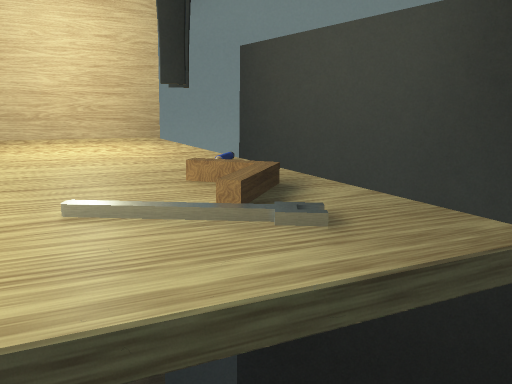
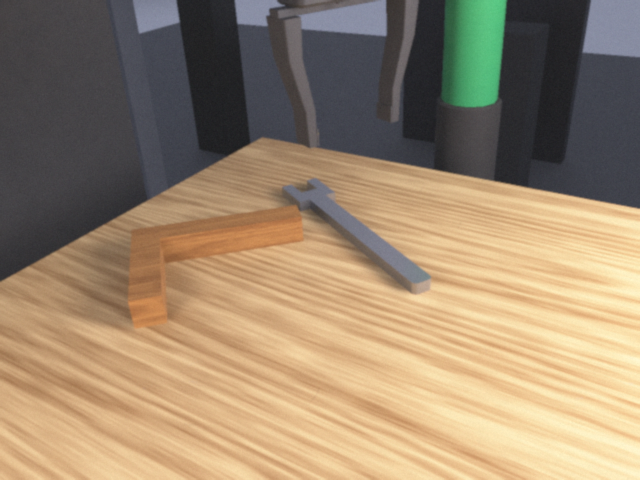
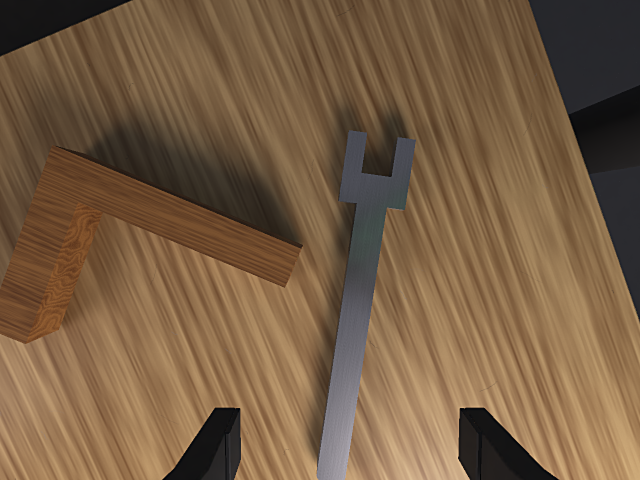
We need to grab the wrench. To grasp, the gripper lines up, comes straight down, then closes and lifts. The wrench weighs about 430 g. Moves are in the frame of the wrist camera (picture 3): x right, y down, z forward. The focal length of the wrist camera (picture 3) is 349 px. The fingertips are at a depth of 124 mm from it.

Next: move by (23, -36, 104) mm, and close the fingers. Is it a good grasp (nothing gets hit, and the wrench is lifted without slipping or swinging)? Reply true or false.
true
